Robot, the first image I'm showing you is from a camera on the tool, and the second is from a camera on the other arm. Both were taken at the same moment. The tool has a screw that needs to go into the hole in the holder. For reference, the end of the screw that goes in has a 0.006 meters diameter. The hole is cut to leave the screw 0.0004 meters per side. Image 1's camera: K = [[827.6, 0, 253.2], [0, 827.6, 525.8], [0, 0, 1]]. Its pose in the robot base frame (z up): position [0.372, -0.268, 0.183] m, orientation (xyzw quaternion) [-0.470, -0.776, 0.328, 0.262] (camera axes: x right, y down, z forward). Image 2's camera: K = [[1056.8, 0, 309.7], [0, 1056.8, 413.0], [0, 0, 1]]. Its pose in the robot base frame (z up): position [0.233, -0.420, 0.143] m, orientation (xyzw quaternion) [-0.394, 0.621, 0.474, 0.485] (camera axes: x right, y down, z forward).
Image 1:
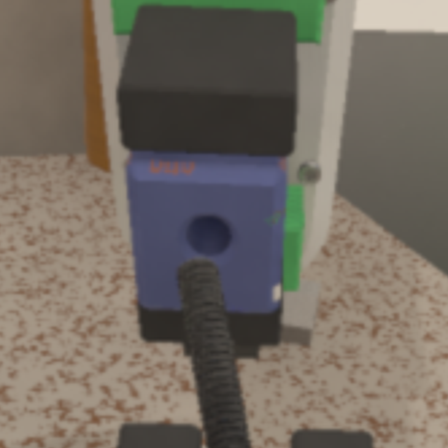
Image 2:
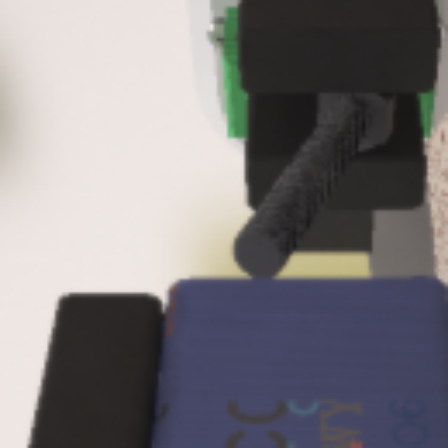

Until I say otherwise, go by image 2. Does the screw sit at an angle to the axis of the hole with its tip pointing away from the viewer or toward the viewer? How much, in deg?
12 degrees toward

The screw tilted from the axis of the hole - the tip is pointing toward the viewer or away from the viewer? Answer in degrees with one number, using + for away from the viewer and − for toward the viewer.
-12

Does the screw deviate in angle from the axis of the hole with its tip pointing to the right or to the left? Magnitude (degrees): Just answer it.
19 degrees left

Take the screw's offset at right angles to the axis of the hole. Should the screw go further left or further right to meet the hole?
right

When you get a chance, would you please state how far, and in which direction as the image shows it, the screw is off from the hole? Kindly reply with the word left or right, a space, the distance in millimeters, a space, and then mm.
left 4 mm
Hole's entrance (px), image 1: x=208, y=240
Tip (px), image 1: x=196, y=270
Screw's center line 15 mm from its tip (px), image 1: x=214, y=365
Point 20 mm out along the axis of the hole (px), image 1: x=200, y=327
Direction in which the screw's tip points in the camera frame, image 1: [-0.17, -0.93, 0.32]
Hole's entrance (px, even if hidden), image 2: x=292, y=350
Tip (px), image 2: x=257, y=256
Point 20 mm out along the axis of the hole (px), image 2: x=292, y=213
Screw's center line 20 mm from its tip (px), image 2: x=314, y=172
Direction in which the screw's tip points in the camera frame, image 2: [-0.30, 0.61, -0.74]
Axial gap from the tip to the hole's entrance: 12 mm
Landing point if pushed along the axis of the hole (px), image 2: x=254, y=345
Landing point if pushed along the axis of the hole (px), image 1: x=202, y=218
